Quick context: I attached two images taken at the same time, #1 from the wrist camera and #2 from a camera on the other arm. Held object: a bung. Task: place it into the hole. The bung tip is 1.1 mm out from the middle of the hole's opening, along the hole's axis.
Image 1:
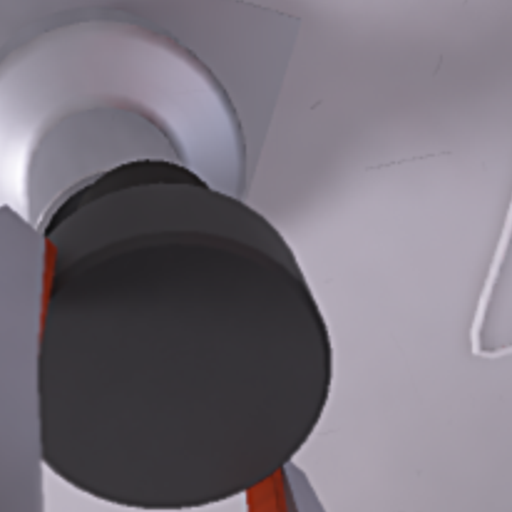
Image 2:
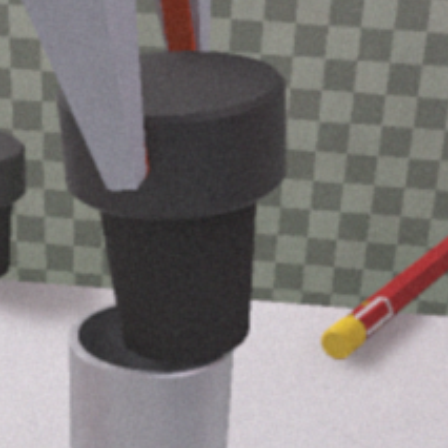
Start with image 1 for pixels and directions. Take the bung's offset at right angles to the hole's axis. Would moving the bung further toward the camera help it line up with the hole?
No

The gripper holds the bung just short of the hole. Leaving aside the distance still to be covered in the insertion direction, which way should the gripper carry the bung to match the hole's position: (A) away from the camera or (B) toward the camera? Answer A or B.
A

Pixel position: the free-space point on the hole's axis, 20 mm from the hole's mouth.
(138, 312)

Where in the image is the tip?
(148, 233)

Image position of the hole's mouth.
(125, 262)

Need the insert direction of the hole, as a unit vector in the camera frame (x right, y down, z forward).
[-0.11, -0.47, 0.88]

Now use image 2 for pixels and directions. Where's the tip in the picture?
(185, 330)

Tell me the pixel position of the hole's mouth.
(151, 334)

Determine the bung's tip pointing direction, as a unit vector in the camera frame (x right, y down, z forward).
[0.05, 0.85, 0.53]

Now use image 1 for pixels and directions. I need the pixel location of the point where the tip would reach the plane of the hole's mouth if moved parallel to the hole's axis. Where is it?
(148, 231)

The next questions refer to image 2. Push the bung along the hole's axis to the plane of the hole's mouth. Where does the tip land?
(185, 336)

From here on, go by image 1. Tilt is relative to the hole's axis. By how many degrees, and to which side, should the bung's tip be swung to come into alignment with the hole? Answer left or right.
4 degrees, left

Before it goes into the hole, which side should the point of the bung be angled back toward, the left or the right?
It should be angled back toward the left.

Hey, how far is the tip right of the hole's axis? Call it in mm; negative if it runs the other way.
4.6

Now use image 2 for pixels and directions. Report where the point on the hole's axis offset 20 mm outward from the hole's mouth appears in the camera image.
(154, 228)

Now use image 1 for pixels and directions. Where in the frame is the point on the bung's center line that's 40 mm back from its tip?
(169, 368)

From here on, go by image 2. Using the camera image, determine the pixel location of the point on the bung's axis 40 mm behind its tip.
(172, 106)

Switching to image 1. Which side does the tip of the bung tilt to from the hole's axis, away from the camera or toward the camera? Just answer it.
Toward

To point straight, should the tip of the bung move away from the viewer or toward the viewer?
away

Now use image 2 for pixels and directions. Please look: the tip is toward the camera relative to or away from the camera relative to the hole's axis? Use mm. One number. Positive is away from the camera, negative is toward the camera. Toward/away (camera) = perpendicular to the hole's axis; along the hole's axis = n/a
-0.2
